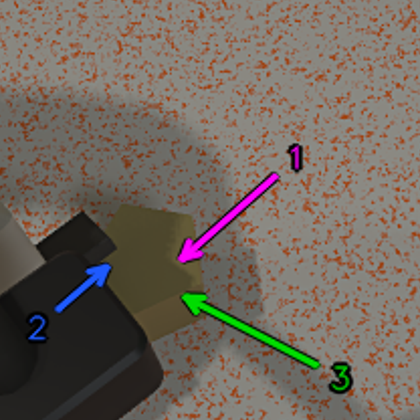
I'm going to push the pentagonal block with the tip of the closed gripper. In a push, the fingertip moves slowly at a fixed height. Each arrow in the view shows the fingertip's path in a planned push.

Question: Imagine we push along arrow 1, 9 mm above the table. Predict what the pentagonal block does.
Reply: It slides along with almost no turn.
